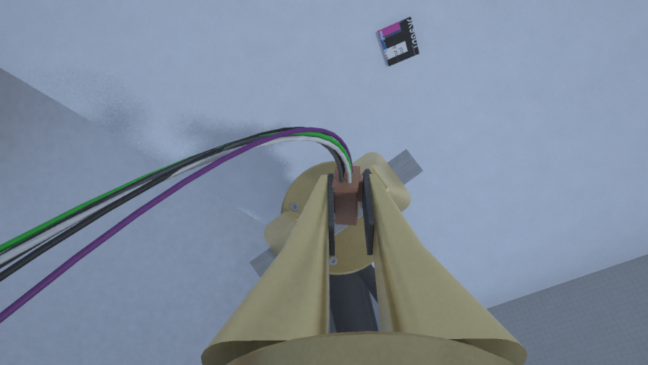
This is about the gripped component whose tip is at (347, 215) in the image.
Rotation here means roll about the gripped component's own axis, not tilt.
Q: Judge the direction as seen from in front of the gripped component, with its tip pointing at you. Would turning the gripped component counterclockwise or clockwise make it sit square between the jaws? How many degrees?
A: clockwise, 8°

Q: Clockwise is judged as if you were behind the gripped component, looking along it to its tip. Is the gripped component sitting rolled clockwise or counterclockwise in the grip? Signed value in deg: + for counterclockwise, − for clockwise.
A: -8

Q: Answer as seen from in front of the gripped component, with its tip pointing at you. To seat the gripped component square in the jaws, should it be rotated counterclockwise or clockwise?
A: clockwise

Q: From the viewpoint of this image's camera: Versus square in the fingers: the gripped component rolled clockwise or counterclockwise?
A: clockwise
